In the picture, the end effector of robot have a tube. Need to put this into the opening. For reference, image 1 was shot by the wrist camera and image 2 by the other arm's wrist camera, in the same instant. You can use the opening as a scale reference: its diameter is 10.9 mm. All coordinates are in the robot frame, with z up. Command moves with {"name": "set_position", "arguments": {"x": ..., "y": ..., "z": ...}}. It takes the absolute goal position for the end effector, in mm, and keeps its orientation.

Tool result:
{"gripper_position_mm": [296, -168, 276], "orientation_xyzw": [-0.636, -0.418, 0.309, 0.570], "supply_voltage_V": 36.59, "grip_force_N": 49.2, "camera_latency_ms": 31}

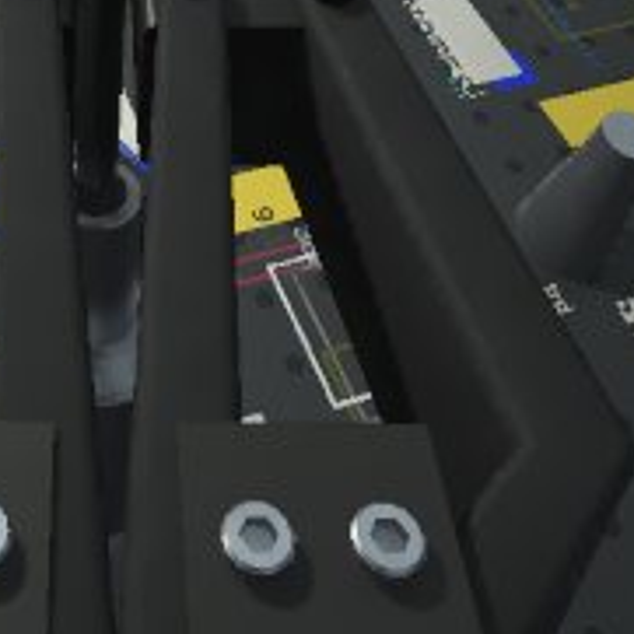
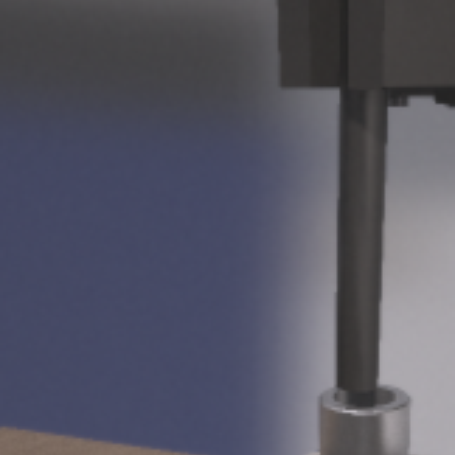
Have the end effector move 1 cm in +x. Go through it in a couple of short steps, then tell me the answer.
Now at [296, -168, 276]
Move by [10, 0, 0]
x: 296 + 10 = 306
y: -168 + 0 = -168
z: 276 + 0 = 276
Answer: {"name": "set_position", "arguments": {"x": 306, "y": -168, "z": 276}}
